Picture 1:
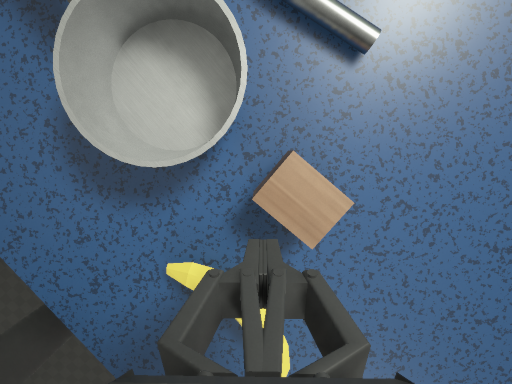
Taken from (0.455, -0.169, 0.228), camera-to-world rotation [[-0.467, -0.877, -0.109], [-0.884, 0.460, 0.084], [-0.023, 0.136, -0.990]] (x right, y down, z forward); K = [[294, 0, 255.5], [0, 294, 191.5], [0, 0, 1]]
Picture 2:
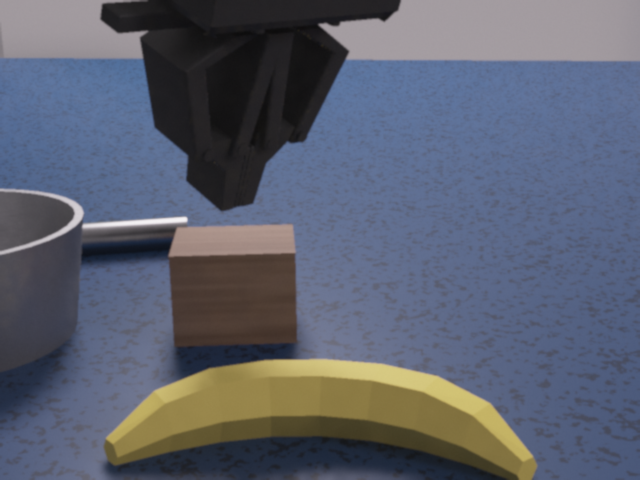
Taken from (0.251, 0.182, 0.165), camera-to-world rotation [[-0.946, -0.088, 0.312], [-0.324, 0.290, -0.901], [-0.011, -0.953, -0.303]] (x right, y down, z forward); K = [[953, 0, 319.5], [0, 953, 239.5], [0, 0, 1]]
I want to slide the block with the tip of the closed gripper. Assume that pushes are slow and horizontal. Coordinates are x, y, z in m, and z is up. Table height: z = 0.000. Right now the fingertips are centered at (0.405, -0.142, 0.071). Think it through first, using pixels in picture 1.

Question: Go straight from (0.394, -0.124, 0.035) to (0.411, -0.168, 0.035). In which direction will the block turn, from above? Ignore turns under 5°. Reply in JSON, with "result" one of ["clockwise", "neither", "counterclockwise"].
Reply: Center of mass: (299, 196)
Path: (246, 262) to (291, 211)
The line of the push goes through the center of mass.
That leaves almost no lever to turn it.
Answer: {"result": "neither"}
